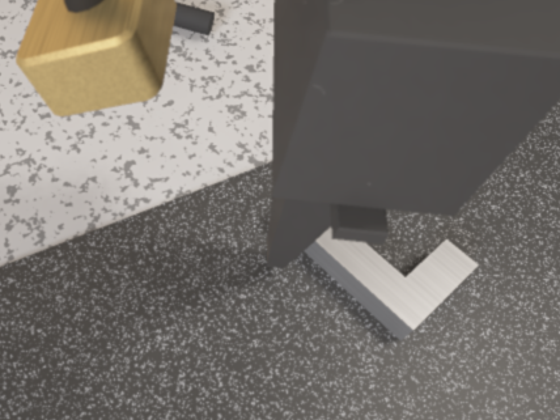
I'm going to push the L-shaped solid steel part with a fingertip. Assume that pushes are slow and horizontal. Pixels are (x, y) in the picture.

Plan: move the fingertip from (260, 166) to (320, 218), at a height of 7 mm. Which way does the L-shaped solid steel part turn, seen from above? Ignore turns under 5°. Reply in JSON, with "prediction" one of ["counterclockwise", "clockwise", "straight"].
{"prediction": "straight"}
